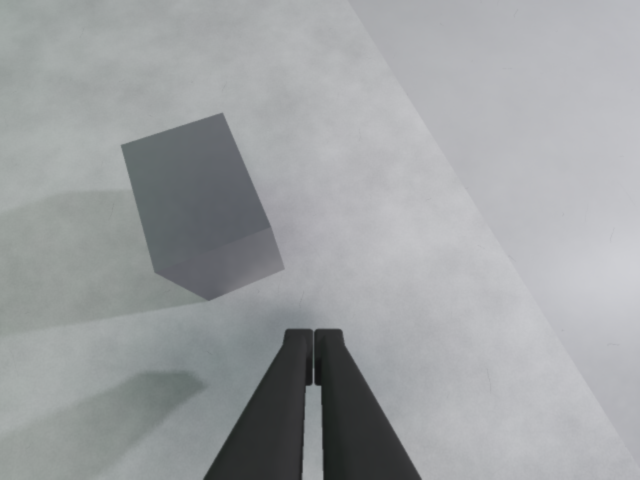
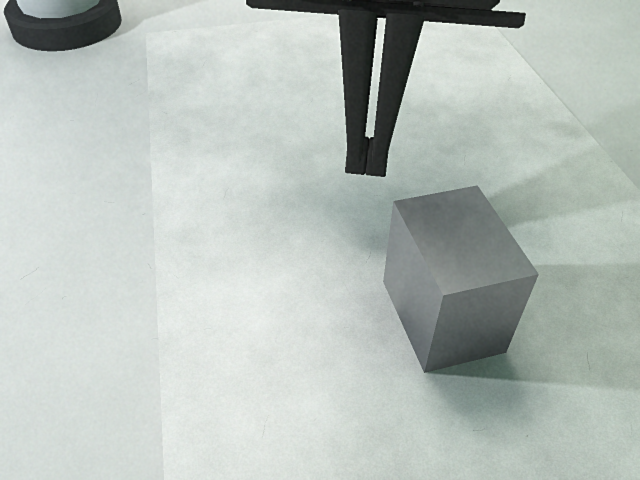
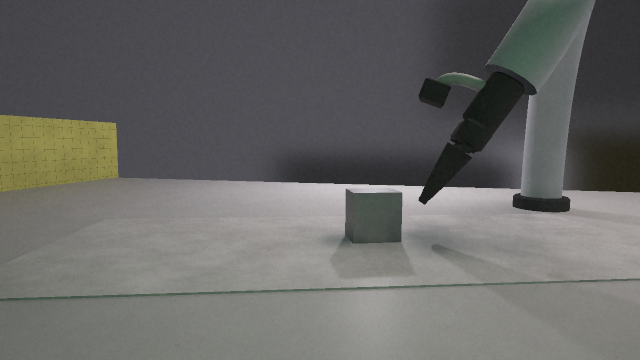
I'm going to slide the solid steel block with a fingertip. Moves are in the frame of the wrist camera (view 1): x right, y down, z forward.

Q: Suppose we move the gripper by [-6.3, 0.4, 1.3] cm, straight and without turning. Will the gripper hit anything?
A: No

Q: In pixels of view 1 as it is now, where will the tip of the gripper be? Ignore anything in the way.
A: [161, 338]
